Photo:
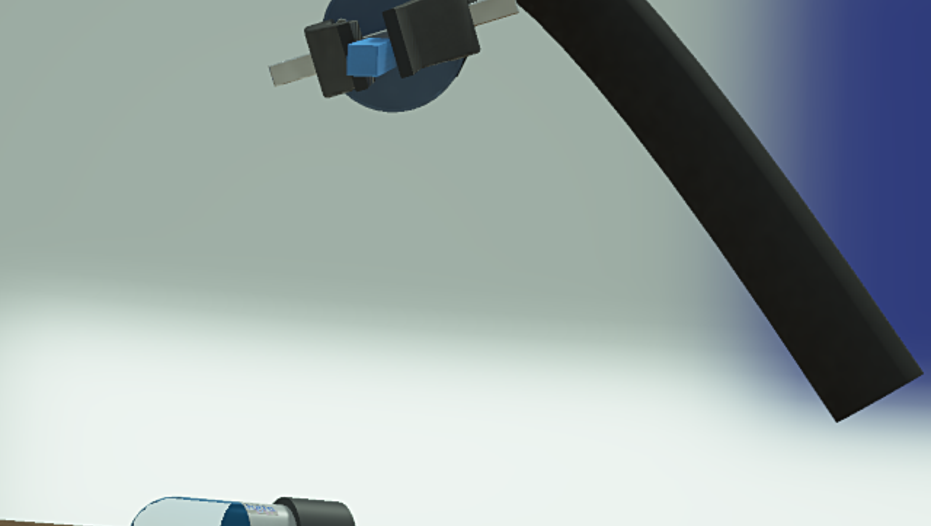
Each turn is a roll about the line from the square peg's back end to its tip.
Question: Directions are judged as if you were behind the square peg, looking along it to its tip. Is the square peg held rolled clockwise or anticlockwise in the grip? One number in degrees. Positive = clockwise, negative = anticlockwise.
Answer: -18.5

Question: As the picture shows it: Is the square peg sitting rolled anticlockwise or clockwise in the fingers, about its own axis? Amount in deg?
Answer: 18.5° clockwise

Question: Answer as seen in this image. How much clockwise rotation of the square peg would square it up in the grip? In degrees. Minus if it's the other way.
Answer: -18.5

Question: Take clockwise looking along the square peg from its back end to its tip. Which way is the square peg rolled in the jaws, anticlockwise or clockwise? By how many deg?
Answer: 18.5° anticlockwise
